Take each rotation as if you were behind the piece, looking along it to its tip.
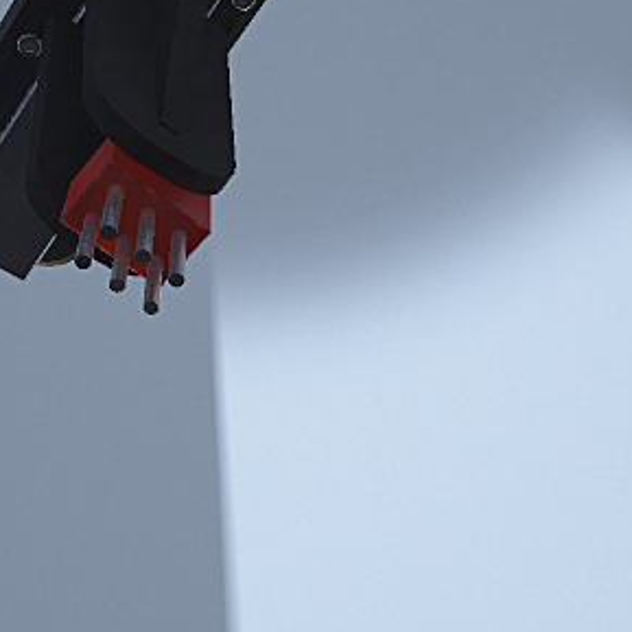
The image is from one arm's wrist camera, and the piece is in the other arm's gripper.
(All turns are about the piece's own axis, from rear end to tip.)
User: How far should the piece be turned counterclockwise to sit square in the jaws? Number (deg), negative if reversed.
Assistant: -4
